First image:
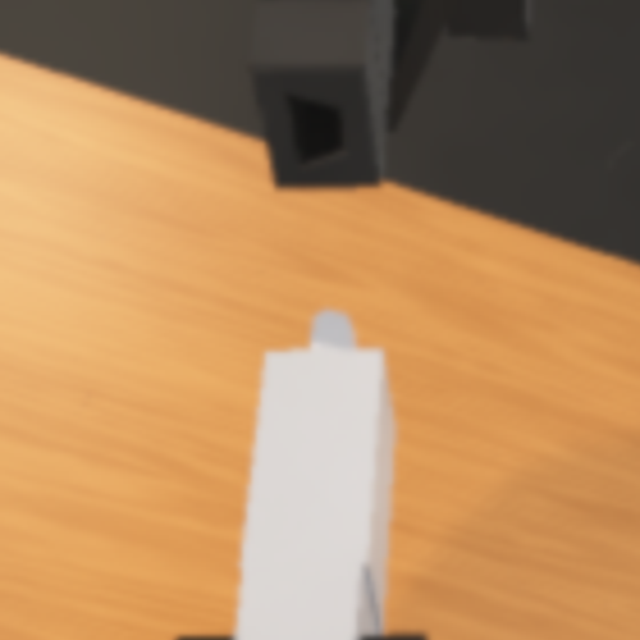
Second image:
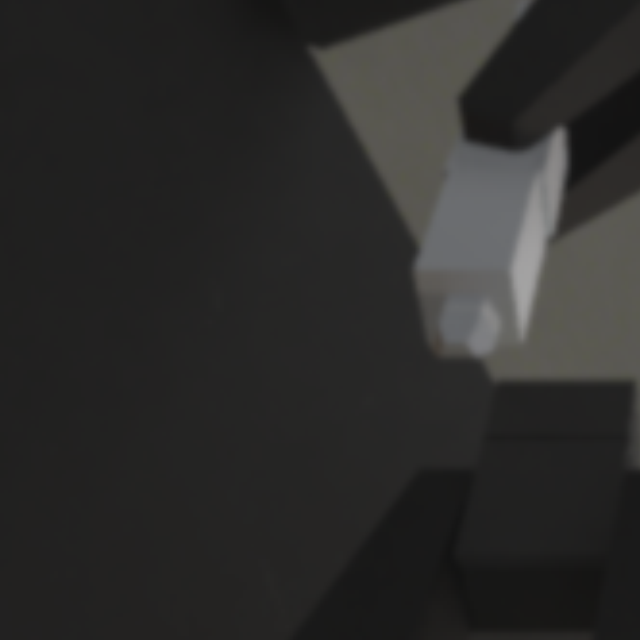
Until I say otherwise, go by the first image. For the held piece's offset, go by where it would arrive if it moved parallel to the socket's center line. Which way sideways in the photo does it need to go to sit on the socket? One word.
left

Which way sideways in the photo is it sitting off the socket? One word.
right

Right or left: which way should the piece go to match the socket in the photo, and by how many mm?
Left, 3.2 mm

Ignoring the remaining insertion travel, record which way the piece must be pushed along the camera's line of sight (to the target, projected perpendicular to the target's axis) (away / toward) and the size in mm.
Toward, 12.0 mm

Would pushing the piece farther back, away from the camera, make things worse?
Yes
